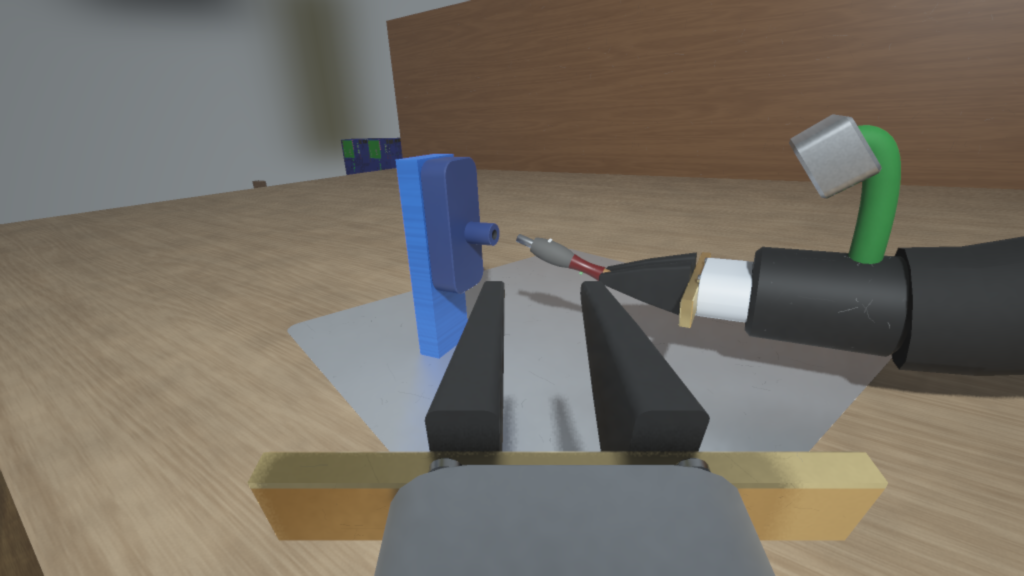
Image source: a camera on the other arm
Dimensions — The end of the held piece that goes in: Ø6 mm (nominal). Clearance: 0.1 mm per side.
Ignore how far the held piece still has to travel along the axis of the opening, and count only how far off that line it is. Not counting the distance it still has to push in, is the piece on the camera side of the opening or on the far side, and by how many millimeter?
On the far side, 27 mm.
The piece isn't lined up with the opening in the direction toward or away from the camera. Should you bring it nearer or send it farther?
Nearer
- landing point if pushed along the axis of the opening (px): (513, 237)
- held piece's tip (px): (517, 237)
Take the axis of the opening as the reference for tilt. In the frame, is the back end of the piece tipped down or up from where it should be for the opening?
down
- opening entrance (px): (494, 234)
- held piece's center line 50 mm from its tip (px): (586, 267)
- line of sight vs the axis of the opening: 61 degrees
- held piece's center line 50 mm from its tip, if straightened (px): (589, 243)
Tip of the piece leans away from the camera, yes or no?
No
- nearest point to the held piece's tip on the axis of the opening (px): (498, 234)
